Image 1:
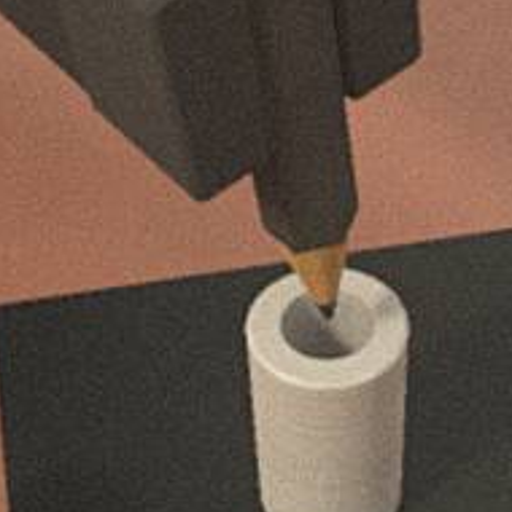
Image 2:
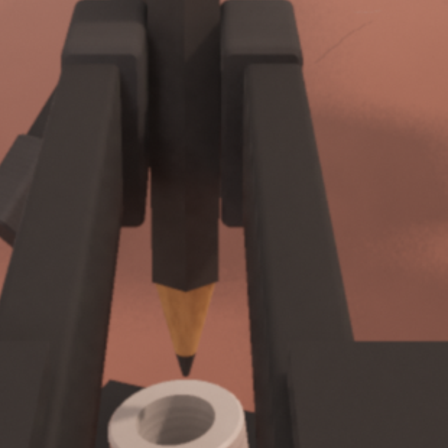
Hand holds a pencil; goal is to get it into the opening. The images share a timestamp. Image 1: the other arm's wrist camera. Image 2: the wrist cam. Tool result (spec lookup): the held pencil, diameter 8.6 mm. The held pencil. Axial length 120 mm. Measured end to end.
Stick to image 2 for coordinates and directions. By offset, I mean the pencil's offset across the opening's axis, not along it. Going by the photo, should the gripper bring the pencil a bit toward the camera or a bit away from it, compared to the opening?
A bit toward the camera, 2.2 mm.
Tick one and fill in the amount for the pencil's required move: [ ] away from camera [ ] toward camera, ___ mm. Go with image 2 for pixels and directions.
Toward camera, 2.2 mm
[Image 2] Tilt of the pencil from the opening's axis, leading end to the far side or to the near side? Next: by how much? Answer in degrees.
Far side, 1°
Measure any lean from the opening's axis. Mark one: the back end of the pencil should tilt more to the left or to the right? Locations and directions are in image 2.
left
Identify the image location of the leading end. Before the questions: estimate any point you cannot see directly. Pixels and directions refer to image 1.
(328, 316)
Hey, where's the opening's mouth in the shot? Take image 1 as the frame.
(327, 323)
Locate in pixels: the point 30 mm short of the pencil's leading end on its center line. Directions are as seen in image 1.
(286, 77)
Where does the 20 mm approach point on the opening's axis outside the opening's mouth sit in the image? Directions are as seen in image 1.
(324, 169)
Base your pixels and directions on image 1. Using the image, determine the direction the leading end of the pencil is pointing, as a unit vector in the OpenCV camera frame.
[0.09, 0.49, 0.87]
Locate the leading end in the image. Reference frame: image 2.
(185, 374)
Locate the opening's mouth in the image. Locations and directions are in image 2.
(175, 419)
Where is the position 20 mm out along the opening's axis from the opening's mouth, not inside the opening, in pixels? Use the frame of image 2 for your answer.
(152, 271)
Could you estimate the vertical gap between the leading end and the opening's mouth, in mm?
4.3 mm
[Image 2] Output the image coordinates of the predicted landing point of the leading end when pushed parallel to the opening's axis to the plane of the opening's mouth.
(190, 405)
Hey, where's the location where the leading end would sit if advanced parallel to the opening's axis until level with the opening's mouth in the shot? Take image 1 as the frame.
(329, 346)
